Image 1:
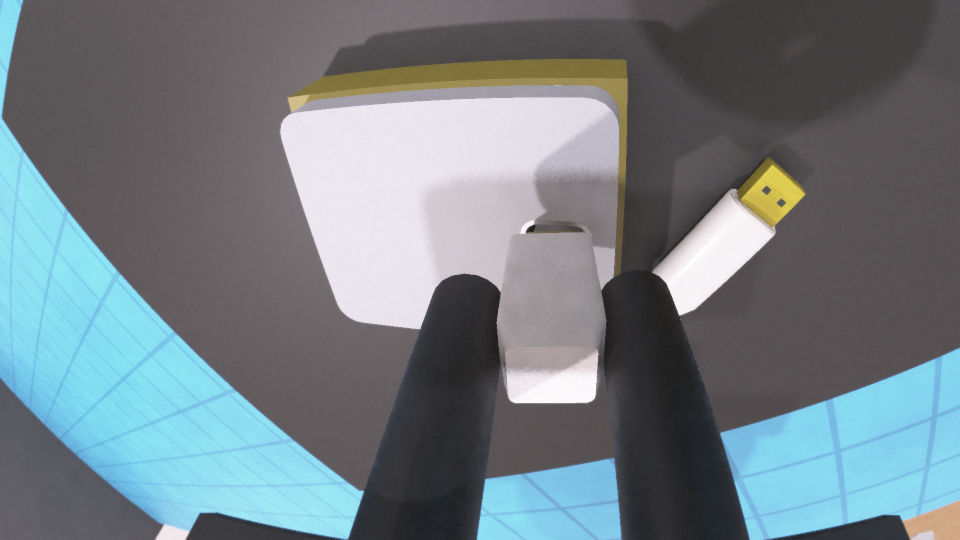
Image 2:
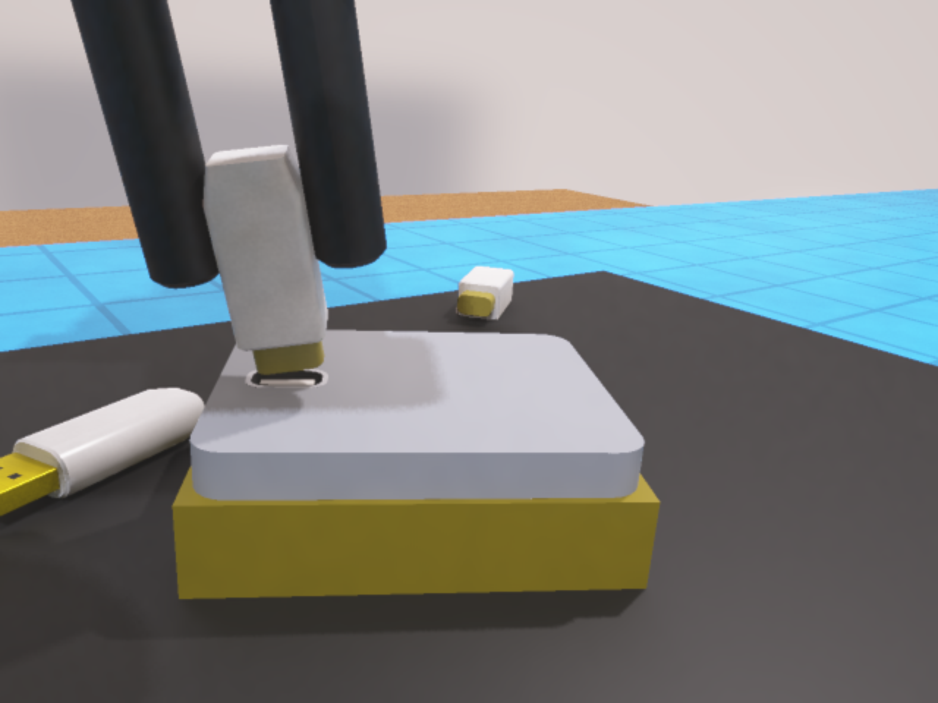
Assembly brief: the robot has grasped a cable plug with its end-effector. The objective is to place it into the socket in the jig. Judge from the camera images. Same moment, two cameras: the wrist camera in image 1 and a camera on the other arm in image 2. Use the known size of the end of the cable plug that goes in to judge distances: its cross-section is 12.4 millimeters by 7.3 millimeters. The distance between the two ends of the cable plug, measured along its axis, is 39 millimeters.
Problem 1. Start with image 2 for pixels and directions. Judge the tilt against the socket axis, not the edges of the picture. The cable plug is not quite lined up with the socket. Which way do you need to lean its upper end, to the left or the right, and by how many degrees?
To the right, 10°

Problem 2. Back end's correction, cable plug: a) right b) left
a

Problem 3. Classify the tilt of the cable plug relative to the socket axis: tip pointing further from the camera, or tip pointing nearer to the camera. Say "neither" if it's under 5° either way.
Further

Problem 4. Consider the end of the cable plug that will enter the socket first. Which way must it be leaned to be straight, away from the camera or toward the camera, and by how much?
Toward the camera, 7°

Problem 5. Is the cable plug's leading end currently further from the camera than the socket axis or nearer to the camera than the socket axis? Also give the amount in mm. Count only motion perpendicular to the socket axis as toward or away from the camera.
1 mm nearer

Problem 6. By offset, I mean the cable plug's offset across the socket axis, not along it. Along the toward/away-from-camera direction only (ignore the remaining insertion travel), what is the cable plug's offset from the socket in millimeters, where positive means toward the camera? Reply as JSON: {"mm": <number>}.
{"mm": 1}

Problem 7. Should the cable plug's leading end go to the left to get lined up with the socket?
Yes

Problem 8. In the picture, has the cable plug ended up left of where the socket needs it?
No
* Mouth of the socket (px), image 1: [556, 241]
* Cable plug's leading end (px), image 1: [550, 247]
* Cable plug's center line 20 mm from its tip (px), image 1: [551, 301]
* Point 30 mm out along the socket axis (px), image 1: [531, 343]
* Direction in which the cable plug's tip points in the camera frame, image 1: [0.11, -0.50, 0.86]
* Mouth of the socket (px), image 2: [287, 378]
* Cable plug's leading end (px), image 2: [291, 363]
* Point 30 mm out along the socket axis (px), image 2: [285, 219]
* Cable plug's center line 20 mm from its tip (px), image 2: [270, 262]
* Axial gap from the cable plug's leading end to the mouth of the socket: 3 mm
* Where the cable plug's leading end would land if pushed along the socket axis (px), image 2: [291, 379]
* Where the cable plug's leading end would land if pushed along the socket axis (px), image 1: [552, 238]

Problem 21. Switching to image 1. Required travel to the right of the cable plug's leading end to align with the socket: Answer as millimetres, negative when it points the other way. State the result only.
1

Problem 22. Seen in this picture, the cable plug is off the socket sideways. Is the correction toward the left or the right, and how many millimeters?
Toward the right, 1 mm

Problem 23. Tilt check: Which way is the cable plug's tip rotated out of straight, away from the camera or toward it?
The tip is rotated 9° away from the camera.
